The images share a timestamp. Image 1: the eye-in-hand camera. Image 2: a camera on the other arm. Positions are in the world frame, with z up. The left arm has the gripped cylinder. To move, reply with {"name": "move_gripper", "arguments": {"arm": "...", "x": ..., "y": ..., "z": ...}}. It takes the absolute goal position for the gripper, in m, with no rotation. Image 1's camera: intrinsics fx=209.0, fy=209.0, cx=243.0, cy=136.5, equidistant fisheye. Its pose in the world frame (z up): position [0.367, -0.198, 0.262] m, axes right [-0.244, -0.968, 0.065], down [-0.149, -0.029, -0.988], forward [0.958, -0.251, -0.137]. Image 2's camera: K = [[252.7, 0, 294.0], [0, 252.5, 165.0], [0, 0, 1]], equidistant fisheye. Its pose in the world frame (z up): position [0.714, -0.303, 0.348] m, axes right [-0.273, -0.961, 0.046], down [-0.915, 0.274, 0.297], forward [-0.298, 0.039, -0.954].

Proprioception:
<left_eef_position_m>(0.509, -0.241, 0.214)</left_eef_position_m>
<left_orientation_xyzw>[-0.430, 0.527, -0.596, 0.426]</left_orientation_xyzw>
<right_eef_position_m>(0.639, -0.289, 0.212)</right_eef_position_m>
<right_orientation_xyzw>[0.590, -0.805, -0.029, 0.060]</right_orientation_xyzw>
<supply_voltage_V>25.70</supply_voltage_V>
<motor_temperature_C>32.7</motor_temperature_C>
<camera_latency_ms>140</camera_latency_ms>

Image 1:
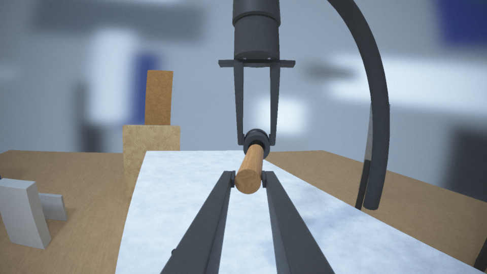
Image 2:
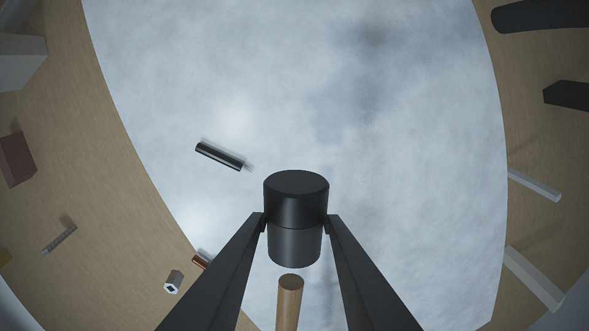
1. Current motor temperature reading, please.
32.7 C

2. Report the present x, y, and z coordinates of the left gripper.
(0.509, -0.241, 0.214)
